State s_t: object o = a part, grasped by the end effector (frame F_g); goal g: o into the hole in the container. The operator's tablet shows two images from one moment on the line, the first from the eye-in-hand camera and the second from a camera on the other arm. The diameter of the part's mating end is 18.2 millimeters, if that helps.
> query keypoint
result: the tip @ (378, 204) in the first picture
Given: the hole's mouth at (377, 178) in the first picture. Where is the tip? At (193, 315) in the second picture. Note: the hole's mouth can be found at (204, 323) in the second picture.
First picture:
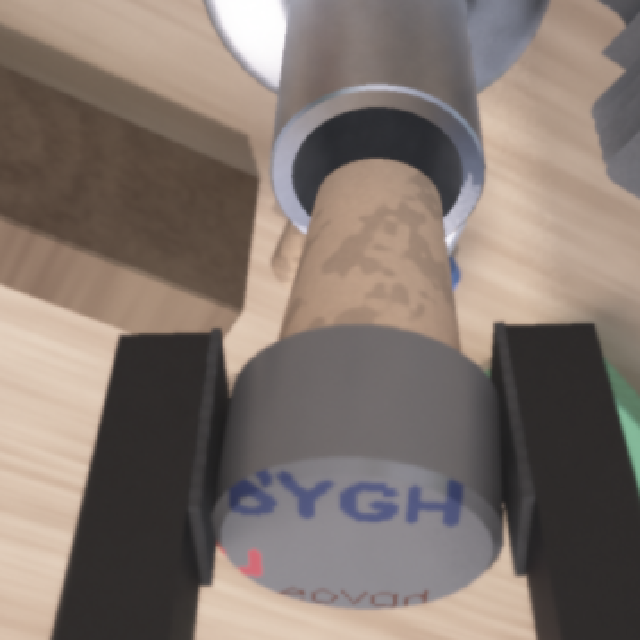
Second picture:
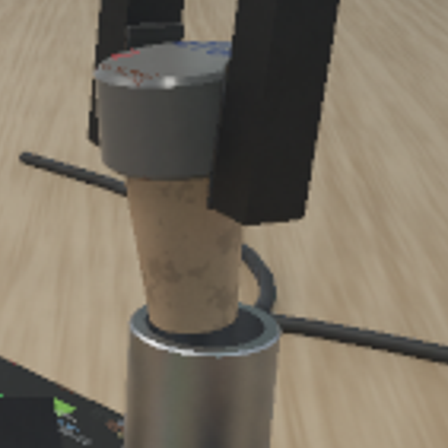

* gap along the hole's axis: 1.8 mm

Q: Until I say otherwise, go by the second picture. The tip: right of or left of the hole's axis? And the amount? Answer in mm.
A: left, 1.9 mm
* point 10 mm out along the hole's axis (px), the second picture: (208, 266)
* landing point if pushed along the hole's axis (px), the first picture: (378, 195)
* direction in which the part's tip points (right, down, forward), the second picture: [0.13, 0.92, 0.37]

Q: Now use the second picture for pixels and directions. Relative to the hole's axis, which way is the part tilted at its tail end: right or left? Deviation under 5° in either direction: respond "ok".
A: left

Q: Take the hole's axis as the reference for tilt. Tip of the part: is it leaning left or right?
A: Right.
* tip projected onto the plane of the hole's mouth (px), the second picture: (192, 326)

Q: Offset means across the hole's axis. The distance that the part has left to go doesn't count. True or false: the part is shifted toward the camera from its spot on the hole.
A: True

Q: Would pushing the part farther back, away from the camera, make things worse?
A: No
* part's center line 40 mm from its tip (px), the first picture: (358, 525)
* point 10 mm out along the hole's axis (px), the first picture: (378, 236)
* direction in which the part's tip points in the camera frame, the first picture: [0.04, -0.73, 0.69]
